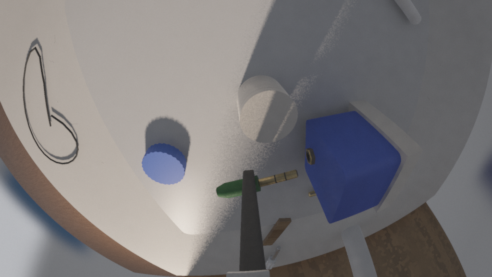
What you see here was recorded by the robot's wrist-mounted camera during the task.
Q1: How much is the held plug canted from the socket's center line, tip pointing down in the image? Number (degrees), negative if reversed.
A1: -2
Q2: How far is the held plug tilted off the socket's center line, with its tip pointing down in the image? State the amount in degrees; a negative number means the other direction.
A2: -2
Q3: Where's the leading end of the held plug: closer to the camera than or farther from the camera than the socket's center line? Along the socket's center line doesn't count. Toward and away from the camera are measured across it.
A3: closer
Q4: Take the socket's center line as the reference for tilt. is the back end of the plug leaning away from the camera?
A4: yes
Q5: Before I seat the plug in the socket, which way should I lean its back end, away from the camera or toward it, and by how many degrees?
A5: Toward the camera, by 9 degrees.
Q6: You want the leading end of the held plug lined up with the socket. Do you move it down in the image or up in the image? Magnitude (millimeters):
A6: 10.3 mm up
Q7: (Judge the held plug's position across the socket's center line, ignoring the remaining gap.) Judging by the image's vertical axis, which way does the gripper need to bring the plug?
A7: Up
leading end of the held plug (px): [297, 173]
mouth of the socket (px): [308, 156]
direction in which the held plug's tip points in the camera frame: [0.95, -0.27, -0.16]
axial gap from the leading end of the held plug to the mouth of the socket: 13.4 mm
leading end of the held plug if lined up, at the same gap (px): [292, 160]
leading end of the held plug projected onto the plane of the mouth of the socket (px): [314, 168]
